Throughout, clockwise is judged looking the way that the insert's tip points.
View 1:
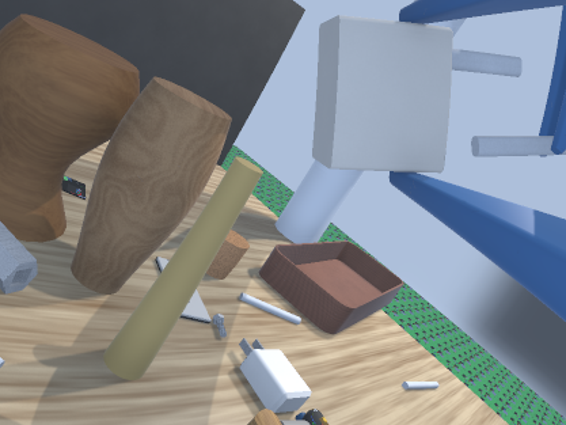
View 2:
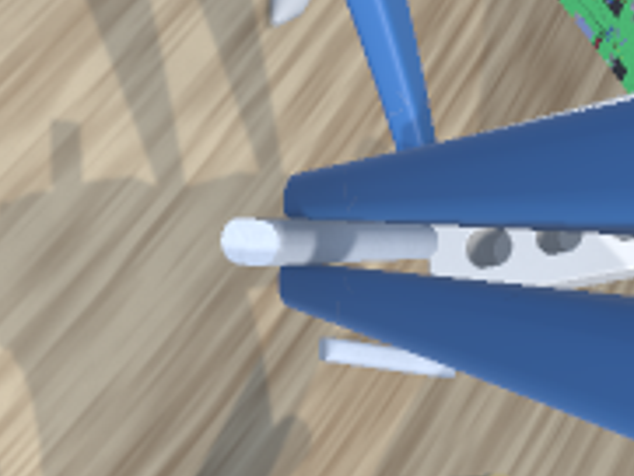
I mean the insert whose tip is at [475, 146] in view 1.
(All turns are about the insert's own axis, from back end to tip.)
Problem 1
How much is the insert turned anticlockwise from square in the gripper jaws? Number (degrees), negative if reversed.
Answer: -3

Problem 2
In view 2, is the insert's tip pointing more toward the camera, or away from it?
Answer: Away
